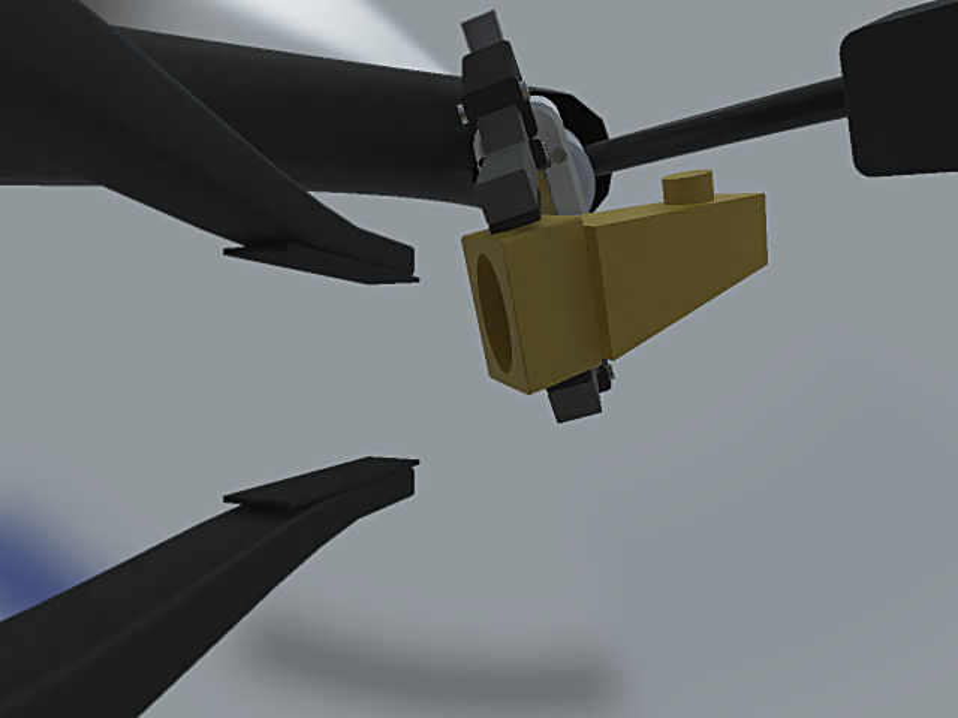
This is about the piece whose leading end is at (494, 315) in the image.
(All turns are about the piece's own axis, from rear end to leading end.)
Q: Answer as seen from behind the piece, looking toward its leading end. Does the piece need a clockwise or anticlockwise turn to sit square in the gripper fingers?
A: clockwise
